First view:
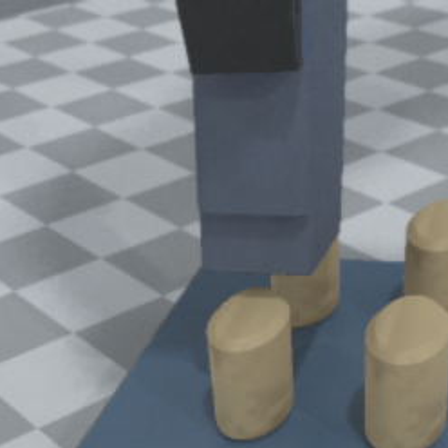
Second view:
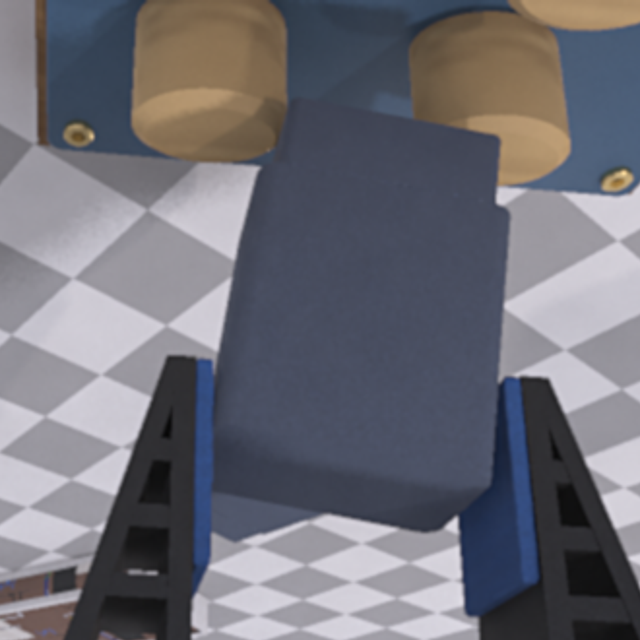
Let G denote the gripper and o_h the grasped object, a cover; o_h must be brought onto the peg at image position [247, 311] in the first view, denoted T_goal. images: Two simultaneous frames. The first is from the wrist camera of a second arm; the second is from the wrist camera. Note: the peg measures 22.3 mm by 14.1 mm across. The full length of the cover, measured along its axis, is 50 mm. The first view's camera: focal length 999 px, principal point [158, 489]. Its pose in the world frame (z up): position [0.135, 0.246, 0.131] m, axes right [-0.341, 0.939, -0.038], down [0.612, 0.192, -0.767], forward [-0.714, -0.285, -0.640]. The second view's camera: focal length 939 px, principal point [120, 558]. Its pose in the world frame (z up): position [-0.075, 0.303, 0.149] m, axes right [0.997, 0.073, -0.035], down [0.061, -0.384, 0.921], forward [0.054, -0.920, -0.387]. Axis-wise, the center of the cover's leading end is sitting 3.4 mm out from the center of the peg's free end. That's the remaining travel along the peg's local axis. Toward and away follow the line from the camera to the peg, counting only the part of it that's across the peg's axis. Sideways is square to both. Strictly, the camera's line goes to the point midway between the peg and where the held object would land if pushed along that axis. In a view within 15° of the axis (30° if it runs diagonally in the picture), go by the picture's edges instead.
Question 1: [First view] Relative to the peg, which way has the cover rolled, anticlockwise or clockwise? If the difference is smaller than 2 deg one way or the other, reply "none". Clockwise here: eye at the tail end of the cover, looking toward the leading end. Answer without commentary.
none

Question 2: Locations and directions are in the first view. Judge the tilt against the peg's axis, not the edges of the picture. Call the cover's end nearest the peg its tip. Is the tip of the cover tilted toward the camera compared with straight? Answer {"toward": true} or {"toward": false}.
{"toward": true}

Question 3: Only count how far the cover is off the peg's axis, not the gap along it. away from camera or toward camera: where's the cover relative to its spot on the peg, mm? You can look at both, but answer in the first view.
away from camera, 16.9 mm

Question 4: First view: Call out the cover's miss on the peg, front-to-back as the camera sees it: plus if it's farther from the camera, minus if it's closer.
+16.9 mm
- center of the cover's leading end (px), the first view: [274, 250]
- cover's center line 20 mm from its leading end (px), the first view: [273, 140]
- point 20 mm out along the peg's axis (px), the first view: [239, 204]
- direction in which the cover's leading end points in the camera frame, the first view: [0.06, 0.86, 0.50]
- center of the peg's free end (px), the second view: [492, 160]
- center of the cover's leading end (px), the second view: [374, 168]
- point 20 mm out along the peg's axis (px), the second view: [504, 279]
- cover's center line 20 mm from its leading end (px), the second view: [358, 285]
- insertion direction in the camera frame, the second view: [0.04, -0.95, 0.30]
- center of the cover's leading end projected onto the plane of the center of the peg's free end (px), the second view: [373, 149]
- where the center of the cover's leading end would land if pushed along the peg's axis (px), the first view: [274, 266]
